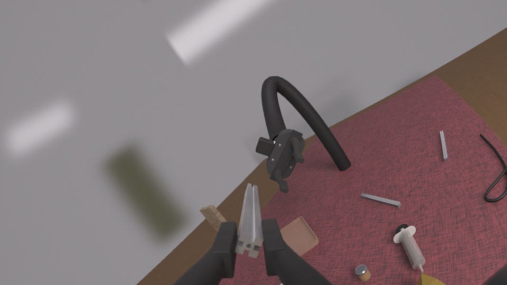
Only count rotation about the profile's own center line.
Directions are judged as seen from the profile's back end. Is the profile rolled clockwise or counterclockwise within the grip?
Clockwise
